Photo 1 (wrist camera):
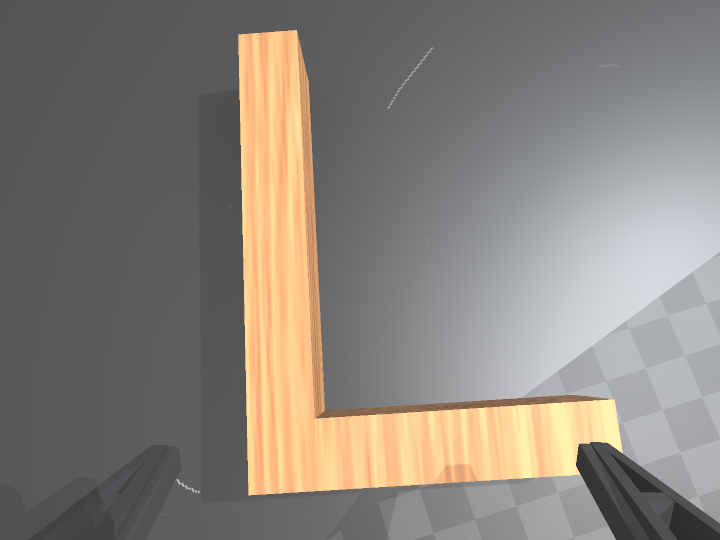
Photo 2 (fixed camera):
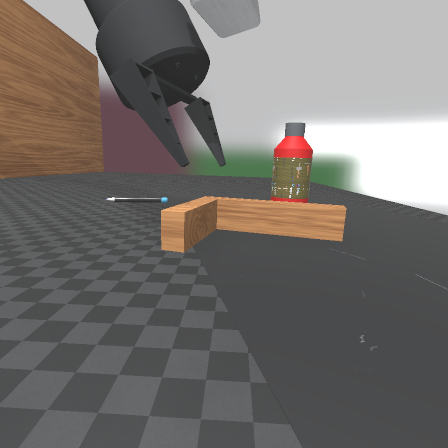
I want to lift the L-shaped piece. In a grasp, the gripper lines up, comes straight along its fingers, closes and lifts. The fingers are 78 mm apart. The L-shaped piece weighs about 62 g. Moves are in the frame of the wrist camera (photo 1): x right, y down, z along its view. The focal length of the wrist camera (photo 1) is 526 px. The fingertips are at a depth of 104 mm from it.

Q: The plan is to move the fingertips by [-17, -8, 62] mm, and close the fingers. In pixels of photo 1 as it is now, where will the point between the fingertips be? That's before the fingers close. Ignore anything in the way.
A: [317, 360]

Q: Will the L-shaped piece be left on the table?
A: Yes.
